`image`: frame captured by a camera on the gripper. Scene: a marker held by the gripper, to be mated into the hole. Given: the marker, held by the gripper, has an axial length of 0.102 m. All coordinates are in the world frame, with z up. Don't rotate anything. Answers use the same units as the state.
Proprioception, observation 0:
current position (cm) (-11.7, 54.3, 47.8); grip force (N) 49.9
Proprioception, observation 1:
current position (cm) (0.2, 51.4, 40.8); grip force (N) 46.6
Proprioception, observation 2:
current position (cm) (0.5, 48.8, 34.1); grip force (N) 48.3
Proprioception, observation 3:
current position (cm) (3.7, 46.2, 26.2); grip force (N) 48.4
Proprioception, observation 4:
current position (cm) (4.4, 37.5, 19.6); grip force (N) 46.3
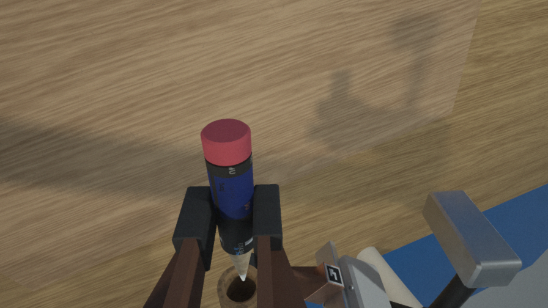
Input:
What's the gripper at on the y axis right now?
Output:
37.5 cm

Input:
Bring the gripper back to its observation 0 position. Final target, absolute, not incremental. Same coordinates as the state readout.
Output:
(-11.7, 54.3, 47.8)
